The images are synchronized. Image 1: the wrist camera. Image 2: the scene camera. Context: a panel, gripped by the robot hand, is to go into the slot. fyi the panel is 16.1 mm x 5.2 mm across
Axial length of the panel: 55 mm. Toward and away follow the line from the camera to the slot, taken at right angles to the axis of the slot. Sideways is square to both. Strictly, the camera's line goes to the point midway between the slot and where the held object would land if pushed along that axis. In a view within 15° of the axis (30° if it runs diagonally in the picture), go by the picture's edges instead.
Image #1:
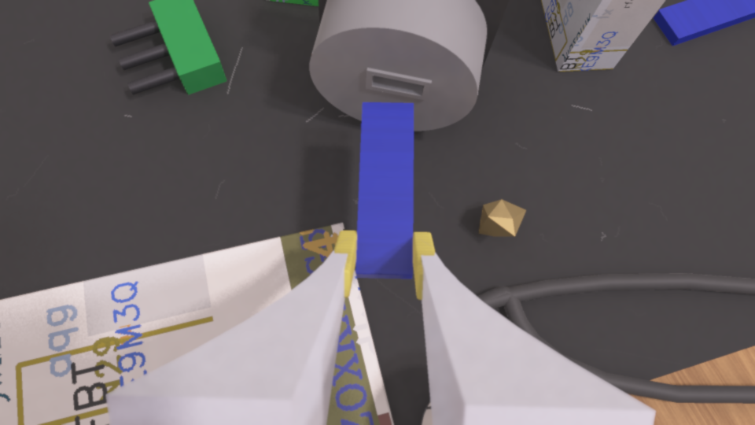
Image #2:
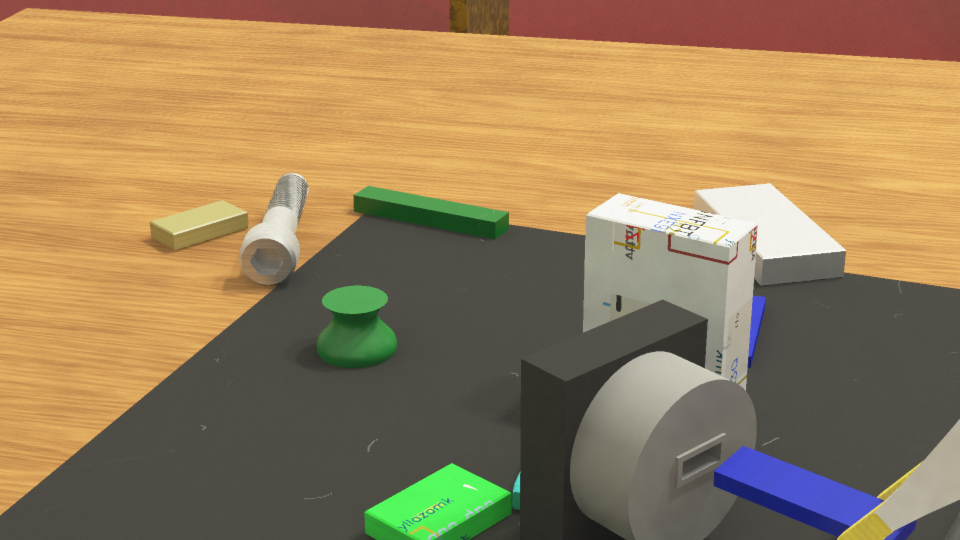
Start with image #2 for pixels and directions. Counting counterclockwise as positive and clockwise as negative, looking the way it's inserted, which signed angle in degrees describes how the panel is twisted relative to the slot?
4°
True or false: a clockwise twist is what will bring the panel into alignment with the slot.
True
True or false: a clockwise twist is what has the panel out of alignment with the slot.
False
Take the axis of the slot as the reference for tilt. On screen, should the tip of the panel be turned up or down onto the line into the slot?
up
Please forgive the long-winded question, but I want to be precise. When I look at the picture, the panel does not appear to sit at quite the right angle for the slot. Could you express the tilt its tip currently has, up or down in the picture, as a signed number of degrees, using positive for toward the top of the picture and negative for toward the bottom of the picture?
-5°
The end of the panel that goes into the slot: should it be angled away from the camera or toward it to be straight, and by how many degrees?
Away from the camera, 8°
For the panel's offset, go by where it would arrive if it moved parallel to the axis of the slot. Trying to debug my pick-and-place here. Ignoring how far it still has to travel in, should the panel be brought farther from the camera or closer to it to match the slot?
Farther
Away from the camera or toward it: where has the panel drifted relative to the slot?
Toward it
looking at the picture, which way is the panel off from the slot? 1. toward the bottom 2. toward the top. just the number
2
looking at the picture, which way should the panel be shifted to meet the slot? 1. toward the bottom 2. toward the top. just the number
1
